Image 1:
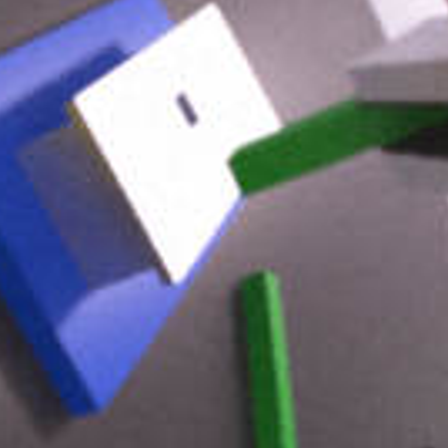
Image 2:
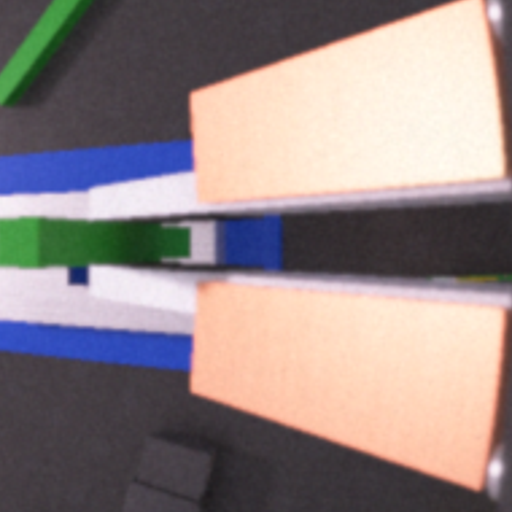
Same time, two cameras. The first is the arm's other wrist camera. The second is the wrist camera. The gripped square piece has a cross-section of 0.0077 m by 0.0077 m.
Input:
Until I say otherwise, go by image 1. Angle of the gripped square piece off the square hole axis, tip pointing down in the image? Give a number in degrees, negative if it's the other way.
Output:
-3
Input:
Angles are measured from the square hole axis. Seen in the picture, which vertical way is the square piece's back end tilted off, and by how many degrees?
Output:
Down, 3°
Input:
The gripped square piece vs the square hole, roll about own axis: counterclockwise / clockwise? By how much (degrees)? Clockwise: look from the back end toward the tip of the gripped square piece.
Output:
Unclear from this view: somewhere between 12° clockwise and 16° counterclockwise. I'd look again from closer, or from another side.
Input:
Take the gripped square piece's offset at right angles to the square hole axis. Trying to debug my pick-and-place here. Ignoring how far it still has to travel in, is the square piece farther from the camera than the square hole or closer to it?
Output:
Closer
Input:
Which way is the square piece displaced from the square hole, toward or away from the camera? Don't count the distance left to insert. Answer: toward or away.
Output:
toward
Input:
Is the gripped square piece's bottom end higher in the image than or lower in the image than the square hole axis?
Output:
lower
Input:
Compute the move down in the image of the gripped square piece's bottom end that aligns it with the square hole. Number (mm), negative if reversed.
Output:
-15.5
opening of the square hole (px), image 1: (187, 109)
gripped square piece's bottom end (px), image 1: (237, 172)
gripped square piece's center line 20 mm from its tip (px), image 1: (336, 132)
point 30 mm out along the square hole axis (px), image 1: (301, 50)
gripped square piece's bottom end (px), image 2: (176, 242)
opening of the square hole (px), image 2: (80, 271)
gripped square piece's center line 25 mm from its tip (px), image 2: (144, 242)
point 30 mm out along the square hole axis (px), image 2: (29, 280)
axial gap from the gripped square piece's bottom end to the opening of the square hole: 19.0 mm
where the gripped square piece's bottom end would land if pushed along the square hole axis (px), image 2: (198, 239)
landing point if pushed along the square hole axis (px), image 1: (151, 210)
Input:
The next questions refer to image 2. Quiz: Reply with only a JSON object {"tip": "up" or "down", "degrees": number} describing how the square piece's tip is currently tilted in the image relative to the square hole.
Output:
{"tip": "down", "degrees": 2}
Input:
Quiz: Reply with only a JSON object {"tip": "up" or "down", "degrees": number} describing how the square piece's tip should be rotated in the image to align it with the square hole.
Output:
{"tip": "up", "degrees": 2}
